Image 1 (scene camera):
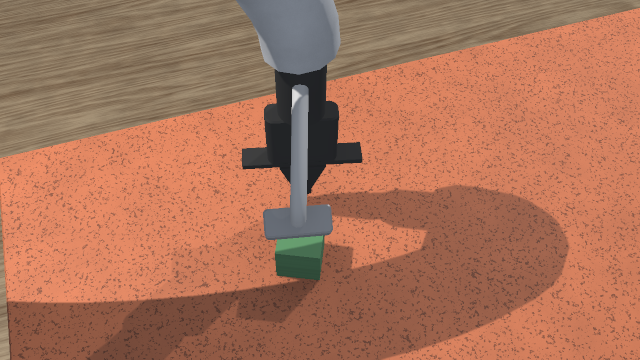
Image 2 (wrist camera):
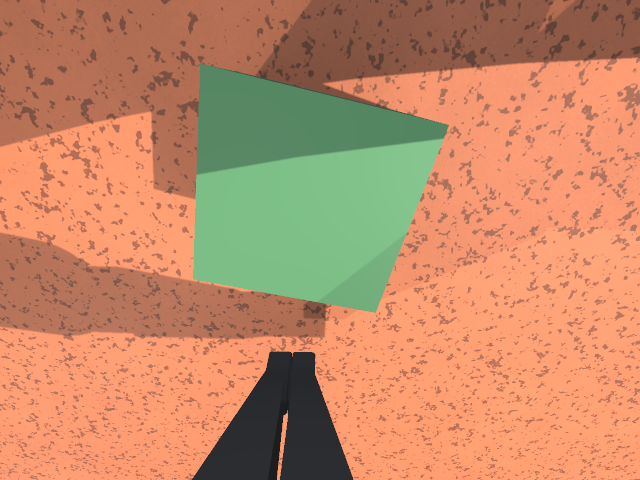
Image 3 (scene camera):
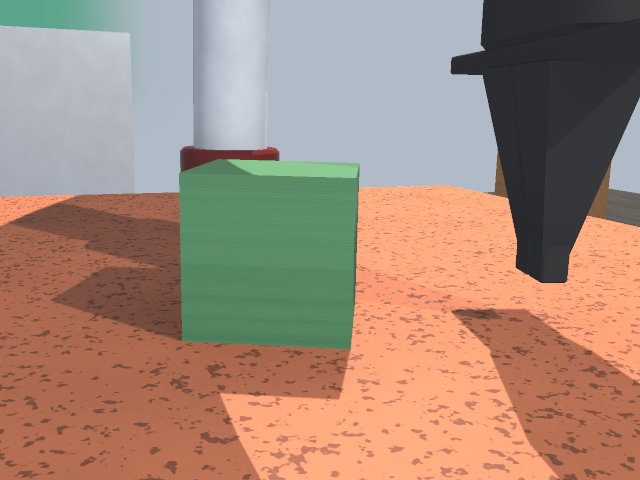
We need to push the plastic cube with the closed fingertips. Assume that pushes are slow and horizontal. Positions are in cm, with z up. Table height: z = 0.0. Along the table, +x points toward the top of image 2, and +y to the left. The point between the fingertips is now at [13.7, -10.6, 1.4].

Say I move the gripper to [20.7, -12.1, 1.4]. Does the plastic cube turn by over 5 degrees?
Yes.

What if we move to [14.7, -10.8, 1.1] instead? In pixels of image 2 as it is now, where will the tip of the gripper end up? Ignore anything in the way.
[298, 334]
